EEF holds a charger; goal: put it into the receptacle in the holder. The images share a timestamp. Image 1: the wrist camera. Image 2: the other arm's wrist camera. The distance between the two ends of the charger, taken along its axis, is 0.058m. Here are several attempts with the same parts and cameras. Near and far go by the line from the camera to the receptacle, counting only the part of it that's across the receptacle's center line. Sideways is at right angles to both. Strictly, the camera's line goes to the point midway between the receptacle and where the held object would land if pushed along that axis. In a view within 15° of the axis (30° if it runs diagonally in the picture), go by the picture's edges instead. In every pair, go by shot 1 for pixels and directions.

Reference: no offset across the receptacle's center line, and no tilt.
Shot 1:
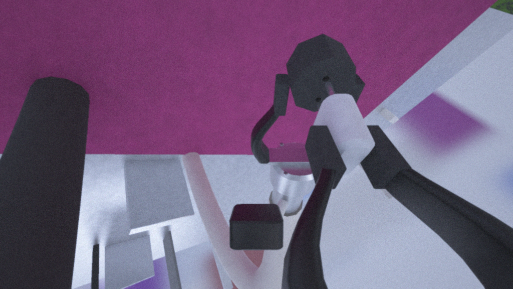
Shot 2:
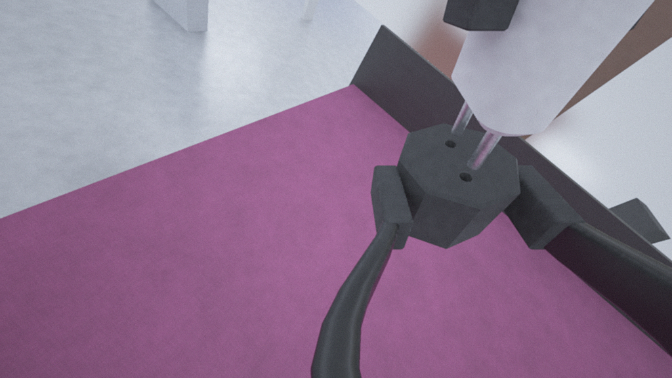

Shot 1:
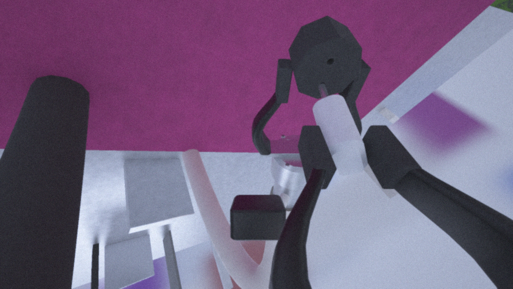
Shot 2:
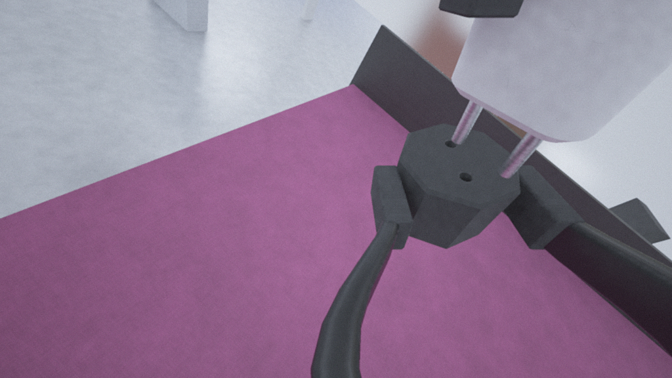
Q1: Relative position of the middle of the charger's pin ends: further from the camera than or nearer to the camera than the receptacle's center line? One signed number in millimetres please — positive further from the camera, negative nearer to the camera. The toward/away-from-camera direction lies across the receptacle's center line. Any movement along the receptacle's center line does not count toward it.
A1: 8.2
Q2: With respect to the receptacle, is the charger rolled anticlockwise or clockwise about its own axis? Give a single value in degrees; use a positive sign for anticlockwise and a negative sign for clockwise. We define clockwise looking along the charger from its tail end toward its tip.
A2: 32
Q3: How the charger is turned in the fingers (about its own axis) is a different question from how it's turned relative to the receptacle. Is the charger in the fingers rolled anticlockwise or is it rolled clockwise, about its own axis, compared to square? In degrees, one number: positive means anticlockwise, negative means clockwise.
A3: 32
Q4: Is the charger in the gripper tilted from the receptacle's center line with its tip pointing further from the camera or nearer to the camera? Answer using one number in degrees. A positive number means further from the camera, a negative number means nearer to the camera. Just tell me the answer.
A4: 0
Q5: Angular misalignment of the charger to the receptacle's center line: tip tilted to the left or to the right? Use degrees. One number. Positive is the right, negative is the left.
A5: 0
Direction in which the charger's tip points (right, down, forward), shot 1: [-0.01, -0.81, 0.58]

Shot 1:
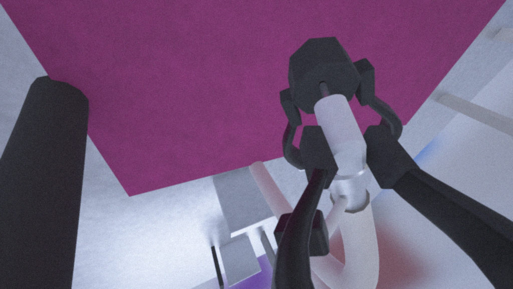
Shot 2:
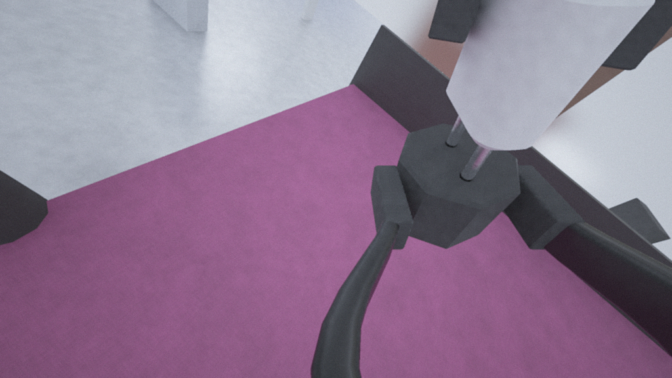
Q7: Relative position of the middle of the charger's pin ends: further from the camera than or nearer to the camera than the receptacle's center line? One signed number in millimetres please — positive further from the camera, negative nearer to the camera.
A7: 0.1
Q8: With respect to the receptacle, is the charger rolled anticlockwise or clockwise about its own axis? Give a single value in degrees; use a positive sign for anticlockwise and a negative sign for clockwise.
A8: 0
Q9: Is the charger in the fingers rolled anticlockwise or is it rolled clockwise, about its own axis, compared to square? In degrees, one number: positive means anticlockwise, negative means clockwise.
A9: 27
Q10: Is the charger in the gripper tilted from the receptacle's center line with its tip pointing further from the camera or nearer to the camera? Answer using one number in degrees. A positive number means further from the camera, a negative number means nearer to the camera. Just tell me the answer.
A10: 0
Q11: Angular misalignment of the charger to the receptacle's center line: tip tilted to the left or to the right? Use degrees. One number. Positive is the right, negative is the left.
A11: 0
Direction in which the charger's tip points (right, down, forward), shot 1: [-0.02, -0.82, 0.57]

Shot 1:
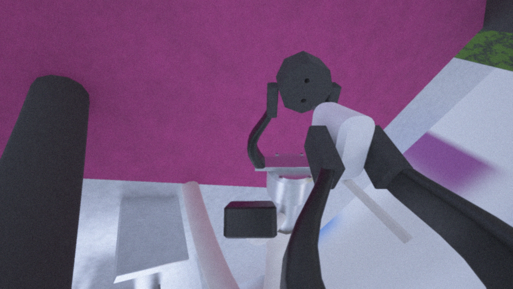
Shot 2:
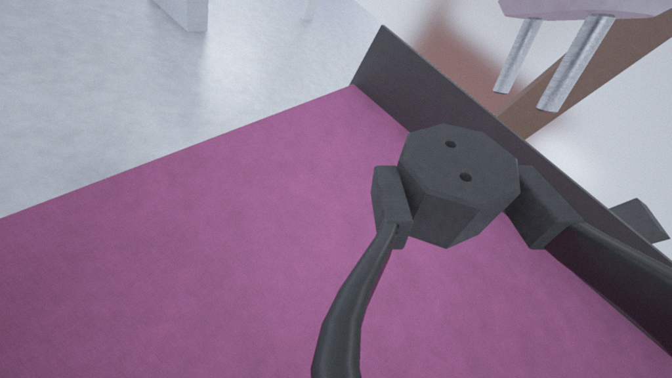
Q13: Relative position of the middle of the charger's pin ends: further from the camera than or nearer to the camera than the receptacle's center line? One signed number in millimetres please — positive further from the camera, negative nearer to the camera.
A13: 8.9
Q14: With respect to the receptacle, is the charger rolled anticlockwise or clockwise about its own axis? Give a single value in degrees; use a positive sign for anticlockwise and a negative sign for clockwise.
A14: 0
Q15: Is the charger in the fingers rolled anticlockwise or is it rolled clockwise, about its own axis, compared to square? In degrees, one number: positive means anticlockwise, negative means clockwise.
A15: 1
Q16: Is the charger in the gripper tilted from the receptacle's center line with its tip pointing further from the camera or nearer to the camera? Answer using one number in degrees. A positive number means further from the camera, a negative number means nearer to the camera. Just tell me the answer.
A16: 12
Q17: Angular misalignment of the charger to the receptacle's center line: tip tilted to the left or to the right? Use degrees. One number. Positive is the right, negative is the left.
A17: -13
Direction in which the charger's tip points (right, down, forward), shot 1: [-0.10, -0.41, 0.91]

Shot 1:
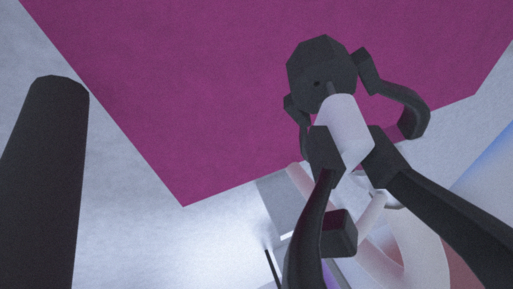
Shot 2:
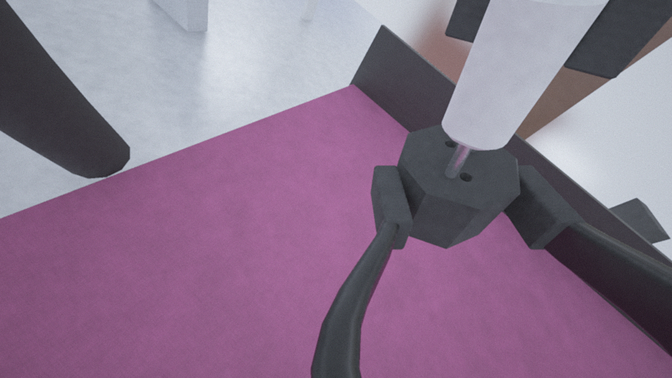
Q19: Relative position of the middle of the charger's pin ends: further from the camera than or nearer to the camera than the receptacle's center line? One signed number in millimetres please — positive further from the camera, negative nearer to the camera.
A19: 1.8
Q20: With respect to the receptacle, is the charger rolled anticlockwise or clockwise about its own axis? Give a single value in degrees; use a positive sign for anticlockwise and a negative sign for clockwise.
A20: -42
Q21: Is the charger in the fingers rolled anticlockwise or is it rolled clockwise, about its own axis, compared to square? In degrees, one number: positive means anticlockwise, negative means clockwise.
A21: 0
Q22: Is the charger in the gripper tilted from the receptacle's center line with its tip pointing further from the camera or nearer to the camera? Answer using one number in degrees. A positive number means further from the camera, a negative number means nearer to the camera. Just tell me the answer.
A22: 0
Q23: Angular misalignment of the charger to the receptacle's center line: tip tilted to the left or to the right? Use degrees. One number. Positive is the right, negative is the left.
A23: 1
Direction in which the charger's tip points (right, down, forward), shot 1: [0.01, -0.82, 0.57]

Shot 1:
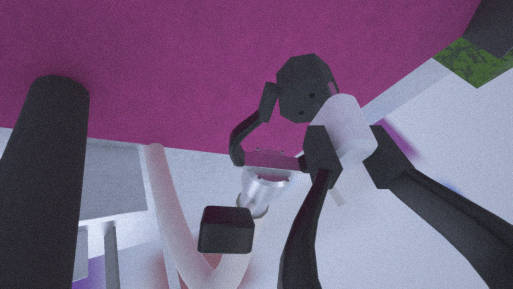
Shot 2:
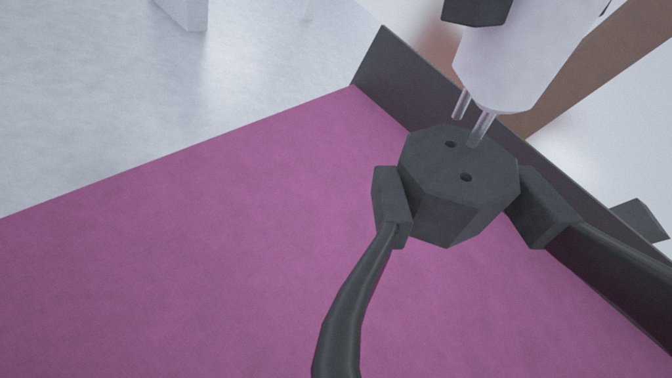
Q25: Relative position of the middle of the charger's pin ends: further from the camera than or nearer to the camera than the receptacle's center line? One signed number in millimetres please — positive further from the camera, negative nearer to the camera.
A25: -7.6
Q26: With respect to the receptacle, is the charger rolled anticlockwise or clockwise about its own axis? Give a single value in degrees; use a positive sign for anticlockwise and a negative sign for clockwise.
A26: 0
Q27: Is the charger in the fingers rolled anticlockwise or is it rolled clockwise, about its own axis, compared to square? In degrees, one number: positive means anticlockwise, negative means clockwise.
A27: -13
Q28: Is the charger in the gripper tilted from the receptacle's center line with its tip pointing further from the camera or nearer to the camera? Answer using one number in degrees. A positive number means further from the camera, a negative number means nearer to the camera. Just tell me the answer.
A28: 0
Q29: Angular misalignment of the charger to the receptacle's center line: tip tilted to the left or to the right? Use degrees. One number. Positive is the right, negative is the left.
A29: 0
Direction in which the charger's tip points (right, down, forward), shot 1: [-0.01, -0.81, 0.58]
